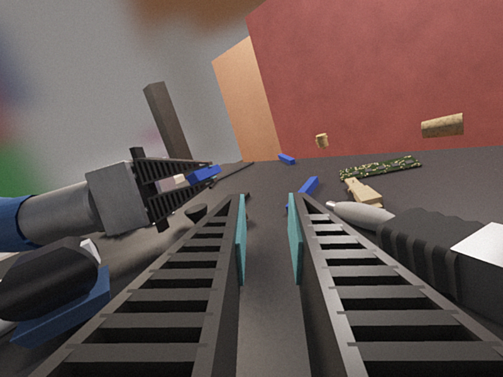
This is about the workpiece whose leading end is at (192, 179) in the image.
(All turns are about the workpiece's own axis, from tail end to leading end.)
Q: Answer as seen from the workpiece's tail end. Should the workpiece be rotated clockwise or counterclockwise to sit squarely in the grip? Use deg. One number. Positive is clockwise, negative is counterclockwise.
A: -15
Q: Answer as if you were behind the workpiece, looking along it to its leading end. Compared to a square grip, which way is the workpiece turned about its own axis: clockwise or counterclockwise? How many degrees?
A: 15° clockwise
